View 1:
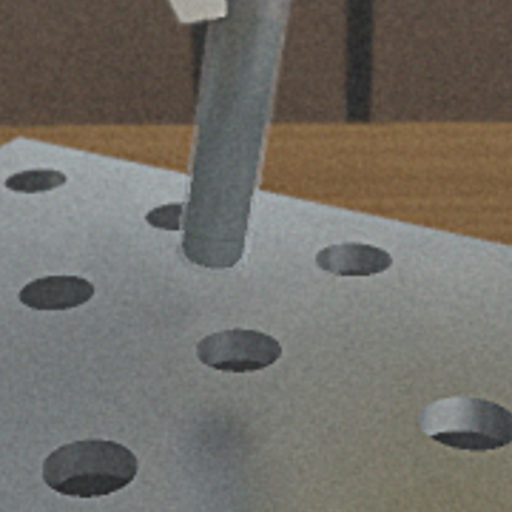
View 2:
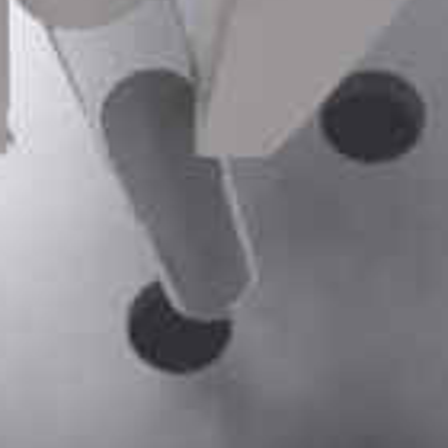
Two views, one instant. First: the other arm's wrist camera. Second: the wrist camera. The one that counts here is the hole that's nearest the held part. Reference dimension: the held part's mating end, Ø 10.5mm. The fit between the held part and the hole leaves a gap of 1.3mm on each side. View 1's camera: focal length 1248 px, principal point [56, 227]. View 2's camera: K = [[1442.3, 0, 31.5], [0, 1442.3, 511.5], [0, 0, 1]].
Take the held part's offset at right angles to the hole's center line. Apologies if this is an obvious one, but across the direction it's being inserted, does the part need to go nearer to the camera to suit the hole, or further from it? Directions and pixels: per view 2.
further
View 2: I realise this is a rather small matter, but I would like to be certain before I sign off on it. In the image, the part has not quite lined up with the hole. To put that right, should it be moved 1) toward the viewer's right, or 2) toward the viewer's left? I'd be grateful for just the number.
2
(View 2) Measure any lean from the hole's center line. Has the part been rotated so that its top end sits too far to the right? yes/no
no
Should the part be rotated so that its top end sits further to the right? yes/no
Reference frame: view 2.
yes
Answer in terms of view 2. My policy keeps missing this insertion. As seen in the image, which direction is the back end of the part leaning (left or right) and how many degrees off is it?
Left, 10 degrees
